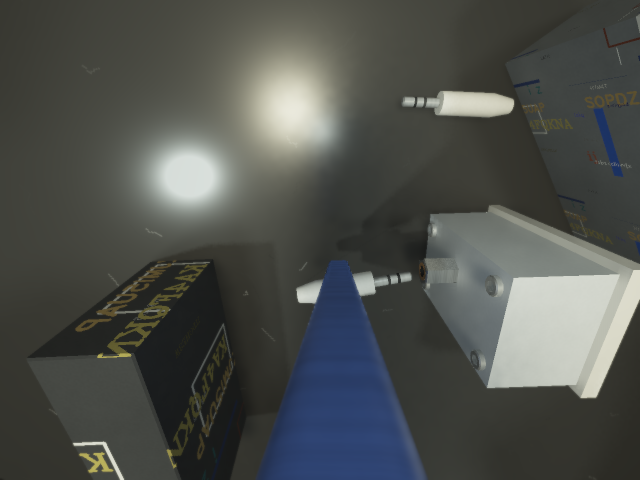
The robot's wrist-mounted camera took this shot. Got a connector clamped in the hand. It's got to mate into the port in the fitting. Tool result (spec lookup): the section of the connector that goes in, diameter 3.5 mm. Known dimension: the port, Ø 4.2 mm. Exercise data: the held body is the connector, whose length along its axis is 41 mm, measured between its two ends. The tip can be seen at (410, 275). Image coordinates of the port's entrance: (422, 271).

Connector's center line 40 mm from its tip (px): (300, 294)
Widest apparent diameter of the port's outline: 11 px
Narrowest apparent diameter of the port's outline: 4 px
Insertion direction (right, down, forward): [1.00, -0.03, 0.01]
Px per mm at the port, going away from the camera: 0.9
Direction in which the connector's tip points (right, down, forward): [0.99, -0.16, 0.02]
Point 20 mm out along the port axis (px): (367, 273)
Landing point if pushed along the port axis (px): (425, 275)
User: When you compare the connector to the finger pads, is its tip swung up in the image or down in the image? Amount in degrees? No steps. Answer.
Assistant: Up, 7 degrees
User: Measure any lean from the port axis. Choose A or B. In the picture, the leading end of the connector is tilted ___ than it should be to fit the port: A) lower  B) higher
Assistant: B
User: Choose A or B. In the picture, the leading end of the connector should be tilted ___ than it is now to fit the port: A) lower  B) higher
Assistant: A
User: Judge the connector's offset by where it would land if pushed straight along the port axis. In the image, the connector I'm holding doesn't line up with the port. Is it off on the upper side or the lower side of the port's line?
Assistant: lower
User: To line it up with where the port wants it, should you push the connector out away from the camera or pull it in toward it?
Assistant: Push out
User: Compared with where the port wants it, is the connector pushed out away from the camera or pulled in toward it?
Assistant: Pulled in
